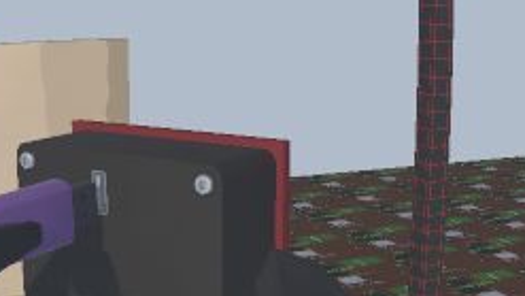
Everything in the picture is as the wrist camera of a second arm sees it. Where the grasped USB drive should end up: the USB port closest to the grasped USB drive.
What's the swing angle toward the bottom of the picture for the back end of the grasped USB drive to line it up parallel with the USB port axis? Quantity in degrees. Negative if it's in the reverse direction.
-1
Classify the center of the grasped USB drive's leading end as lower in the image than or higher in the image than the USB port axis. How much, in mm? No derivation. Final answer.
Lower, 1.8 mm
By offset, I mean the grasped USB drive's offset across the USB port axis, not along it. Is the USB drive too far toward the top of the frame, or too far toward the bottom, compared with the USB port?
Too far toward the bottom
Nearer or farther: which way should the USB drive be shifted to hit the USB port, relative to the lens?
Nearer
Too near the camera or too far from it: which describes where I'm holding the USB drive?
Too far from it.
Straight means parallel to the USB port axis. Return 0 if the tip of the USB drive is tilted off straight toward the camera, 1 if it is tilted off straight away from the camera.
0
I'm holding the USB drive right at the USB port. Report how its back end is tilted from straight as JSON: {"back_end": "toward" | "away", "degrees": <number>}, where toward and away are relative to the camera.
{"back_end": "away", "degrees": 6}
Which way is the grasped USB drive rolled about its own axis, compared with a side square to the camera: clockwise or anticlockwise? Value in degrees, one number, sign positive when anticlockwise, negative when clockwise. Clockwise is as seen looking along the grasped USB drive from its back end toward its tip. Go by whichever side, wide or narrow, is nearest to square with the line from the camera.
-20
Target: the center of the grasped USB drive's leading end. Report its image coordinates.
[92, 200]
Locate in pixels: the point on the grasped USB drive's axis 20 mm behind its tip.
[42, 217]
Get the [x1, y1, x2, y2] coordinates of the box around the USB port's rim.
[92, 171, 106, 213]
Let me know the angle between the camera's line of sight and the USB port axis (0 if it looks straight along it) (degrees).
42°
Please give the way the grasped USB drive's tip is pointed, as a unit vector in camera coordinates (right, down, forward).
[0.62, -0.22, 0.76]
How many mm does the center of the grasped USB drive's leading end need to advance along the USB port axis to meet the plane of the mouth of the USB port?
1.8 mm
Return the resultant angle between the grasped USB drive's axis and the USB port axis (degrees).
6°
